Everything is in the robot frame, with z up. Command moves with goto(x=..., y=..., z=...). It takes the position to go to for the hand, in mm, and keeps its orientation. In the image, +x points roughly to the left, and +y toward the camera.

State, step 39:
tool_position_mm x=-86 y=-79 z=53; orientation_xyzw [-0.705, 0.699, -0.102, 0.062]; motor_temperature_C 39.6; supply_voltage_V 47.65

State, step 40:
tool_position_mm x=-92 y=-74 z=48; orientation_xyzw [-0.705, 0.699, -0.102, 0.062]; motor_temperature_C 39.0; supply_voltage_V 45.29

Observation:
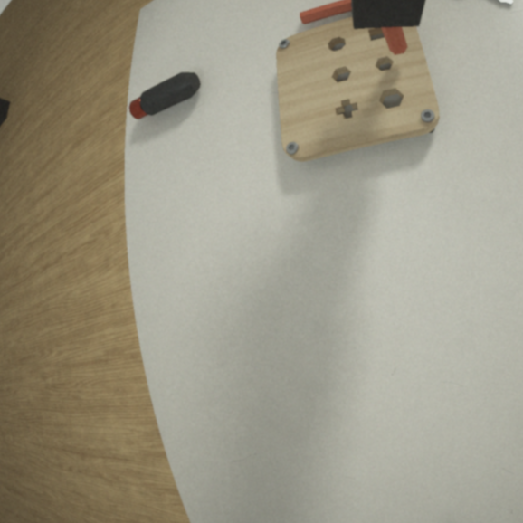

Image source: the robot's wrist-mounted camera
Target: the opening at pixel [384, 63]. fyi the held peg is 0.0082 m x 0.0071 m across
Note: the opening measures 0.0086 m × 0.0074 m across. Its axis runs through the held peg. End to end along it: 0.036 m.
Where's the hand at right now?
x=-92 y=-74 z=48

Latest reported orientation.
[-0.705, 0.699, -0.102, 0.062]

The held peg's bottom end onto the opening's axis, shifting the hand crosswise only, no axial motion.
goto(x=-84, y=-72, z=48)
